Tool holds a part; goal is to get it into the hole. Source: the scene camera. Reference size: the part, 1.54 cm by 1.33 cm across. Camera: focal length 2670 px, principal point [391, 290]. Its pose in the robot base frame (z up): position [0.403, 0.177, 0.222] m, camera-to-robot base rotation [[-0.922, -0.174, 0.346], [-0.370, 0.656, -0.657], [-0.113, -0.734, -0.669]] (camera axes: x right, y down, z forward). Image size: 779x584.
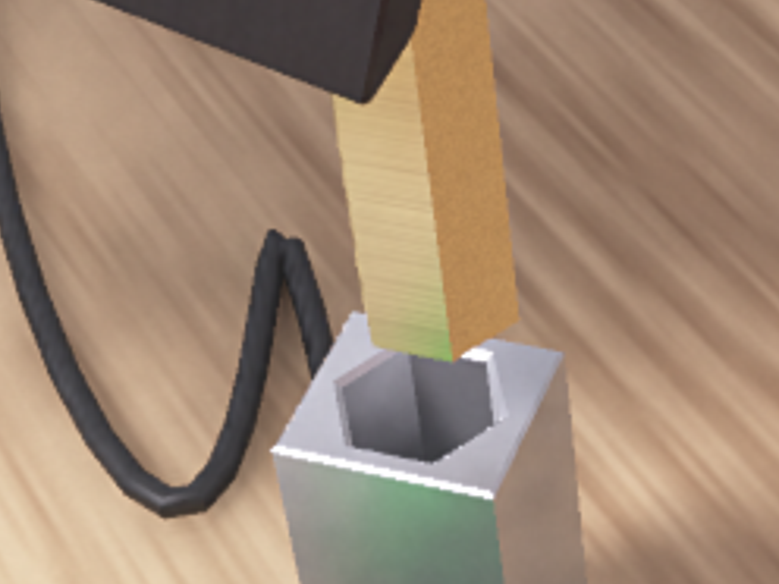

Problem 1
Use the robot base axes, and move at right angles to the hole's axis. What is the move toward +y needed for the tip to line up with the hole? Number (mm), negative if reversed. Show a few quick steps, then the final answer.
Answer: Move to the right ≈ -3.0 mm, along [-0.89, -0.45, 0.00]
Move away from the viewer ≈ 1.2 mm, along [0.45, -0.89, 0.00]
y: -3.0 × -0.45 + 1.2 × -0.89 = 0.3 mm
Final answer: 0.3

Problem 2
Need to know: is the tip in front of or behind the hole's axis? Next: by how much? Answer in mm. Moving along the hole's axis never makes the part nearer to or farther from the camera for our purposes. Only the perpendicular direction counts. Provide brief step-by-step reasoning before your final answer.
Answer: Tip at [439, 305], hole at [419, 398]
Gap along the axis ≈ 12.4 mm
Pushed straight in, it lands at [452, 402]
Its miss has a component of 8.9 px toward the viewer
Scale that way ≈ 7.51 px/mm
Offset = 8.9 / 7.51 = 1.2 mm
Final answer: in front, 1.2 mm

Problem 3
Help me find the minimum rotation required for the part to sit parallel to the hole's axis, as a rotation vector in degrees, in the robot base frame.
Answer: [-1, 0, 0]

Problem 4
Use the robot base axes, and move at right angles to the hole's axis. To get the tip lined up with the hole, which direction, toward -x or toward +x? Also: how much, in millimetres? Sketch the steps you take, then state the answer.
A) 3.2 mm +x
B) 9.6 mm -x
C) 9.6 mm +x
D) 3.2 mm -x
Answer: Move to the right ≈ -3.0 mm, along [-0.89, -0.45, 0.00]
Move away from the viewer ≈ 1.2 mm, along [0.45, -0.89, 0.00]
x: -3.0 × -0.89 + 1.2 × 0.45 = 3.2 mm
Final answer: A

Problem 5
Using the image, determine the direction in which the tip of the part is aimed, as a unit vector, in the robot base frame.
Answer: [0.00, 0.01, -1.00]

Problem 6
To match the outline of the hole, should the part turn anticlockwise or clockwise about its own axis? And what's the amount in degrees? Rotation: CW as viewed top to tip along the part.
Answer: 0°

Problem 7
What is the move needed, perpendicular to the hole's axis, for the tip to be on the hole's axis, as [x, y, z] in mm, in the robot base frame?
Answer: [3.2, 0.3, 0.0]

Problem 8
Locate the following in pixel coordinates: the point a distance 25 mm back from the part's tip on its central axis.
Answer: [410, 85]

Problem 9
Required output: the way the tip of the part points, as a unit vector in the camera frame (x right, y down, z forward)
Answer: [0.11, 0.74, 0.66]

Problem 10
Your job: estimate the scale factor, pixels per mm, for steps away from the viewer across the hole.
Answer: 7.5

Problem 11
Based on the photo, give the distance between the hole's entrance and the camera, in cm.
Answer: 25.0 cm

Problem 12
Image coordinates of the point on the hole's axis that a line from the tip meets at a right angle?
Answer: [405, 301]
